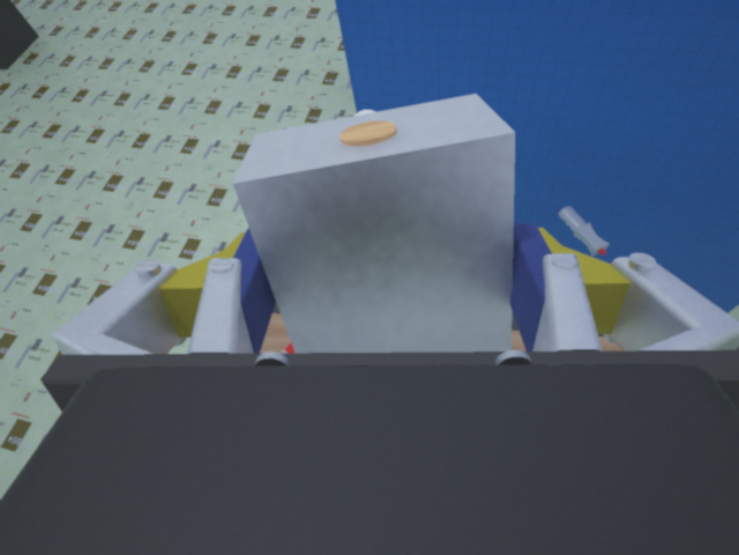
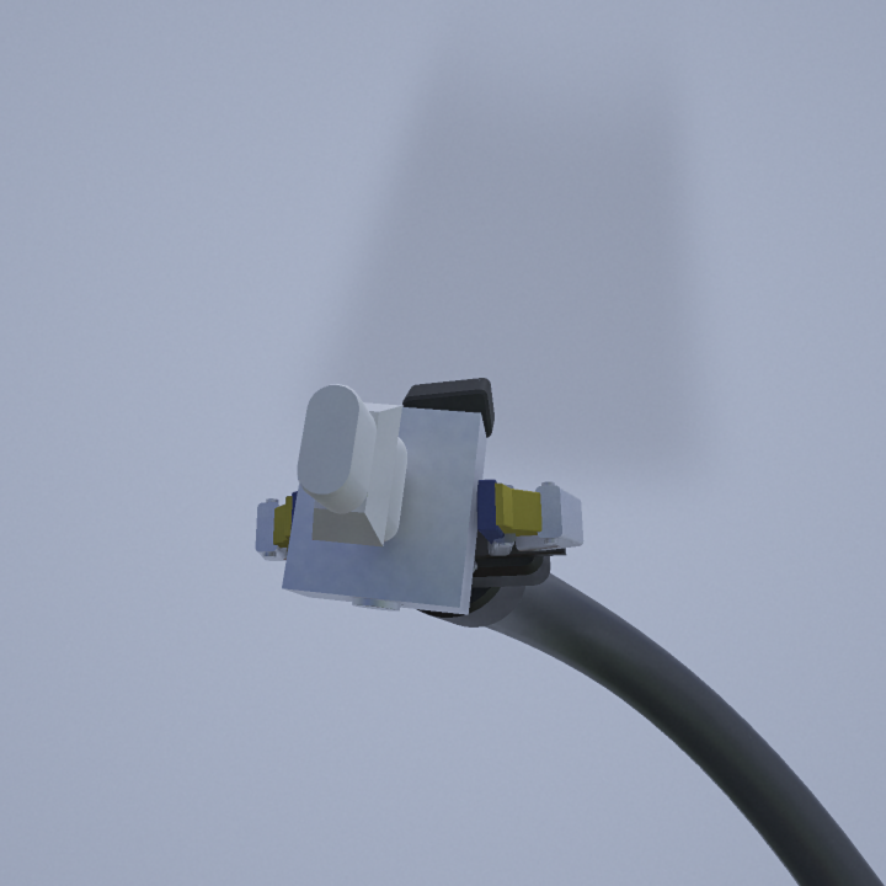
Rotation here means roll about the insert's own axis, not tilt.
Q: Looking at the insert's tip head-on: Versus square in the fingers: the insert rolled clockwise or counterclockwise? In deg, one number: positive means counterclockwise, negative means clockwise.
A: -8
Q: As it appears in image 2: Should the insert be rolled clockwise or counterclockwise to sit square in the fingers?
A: counterclockwise
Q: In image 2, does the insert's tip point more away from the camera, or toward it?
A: toward
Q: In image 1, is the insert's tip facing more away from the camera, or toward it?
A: away
